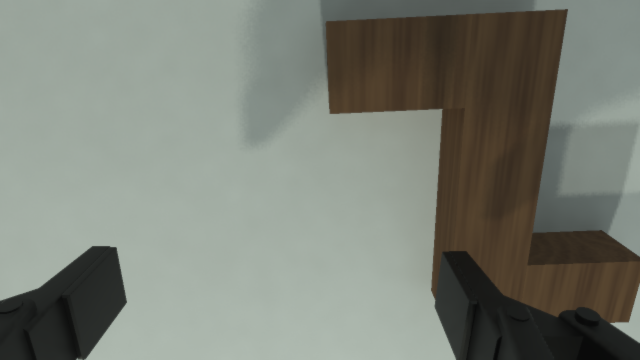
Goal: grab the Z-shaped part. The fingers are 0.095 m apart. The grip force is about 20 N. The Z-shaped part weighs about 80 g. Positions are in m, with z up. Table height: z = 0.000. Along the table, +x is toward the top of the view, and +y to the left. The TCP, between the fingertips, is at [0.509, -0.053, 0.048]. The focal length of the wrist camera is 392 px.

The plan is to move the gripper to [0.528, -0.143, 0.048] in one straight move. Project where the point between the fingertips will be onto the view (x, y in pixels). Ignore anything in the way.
[594, 220]

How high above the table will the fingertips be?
0.048 m

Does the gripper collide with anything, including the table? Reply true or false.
false
